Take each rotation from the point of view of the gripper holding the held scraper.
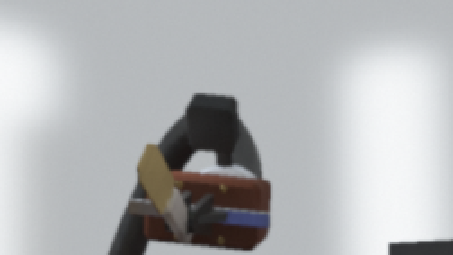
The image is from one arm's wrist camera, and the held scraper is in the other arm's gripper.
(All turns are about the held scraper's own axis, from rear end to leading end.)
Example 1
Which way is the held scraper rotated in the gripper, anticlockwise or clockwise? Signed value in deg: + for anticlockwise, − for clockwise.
10
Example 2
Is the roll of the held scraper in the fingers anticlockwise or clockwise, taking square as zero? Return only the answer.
Anticlockwise
